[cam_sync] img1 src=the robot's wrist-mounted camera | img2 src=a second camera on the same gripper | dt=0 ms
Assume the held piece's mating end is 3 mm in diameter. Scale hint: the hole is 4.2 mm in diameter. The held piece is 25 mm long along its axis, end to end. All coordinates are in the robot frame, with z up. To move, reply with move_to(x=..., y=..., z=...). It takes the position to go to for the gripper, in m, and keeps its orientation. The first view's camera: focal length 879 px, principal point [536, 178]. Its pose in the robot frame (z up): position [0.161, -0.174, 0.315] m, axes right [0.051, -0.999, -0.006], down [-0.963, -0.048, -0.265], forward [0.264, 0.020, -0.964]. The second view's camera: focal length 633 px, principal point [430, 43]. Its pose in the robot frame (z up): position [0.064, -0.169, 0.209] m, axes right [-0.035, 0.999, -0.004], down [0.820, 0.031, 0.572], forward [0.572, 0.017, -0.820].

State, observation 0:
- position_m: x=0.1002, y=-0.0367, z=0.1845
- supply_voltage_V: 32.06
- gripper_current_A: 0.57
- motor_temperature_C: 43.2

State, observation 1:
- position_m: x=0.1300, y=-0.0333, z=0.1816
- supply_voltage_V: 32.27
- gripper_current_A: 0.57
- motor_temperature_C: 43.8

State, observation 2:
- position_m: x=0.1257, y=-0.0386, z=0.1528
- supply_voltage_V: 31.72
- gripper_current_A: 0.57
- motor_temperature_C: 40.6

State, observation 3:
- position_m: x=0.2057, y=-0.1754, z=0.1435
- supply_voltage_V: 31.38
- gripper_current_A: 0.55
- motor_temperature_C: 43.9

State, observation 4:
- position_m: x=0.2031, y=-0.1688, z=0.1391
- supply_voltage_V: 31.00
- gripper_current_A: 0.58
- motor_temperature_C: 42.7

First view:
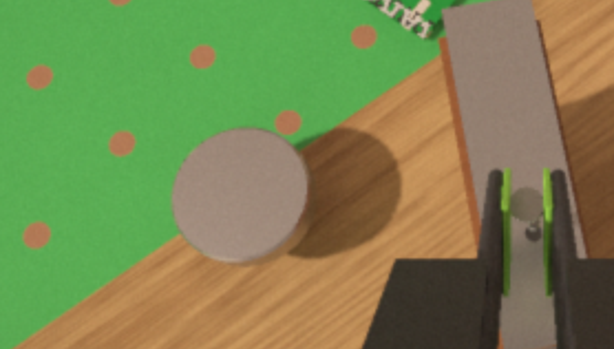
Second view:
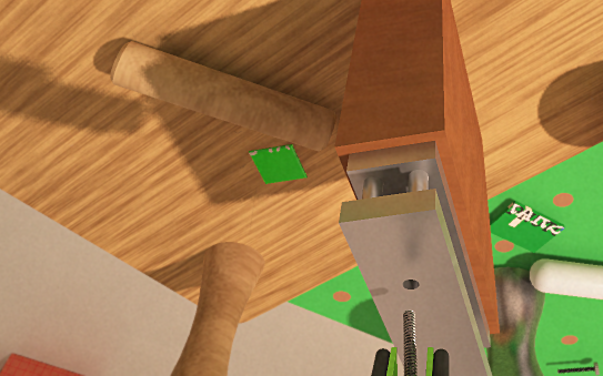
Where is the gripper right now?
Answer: x=0.2031, y=-0.1688, z=0.1391
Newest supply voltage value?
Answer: 31.00 V
